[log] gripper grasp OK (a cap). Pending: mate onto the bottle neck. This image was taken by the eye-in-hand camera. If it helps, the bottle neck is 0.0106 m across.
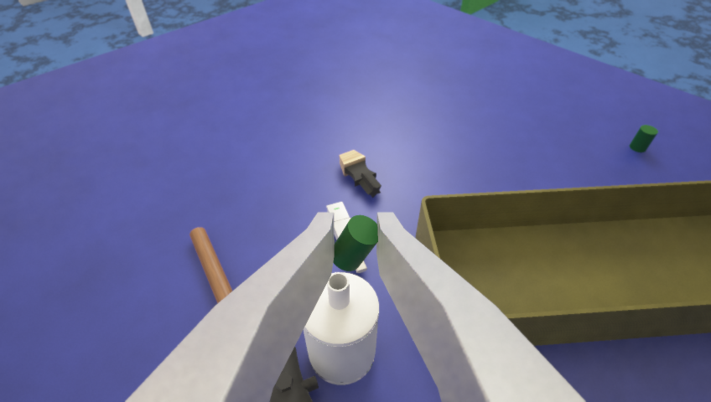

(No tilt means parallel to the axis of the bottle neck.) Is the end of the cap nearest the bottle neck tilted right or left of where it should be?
left

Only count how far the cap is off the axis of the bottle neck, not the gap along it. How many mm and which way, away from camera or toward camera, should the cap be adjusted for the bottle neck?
1.3 mm away from the camera.

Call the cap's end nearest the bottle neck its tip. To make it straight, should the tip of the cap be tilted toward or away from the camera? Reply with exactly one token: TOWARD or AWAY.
TOWARD

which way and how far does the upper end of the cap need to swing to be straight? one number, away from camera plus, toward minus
+3.1°

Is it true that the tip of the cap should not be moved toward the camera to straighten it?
No

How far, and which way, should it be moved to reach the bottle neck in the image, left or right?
3.9 mm left

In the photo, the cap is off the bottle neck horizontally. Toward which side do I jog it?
The left side

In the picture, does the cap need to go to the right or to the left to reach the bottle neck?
It needs to go to the left.
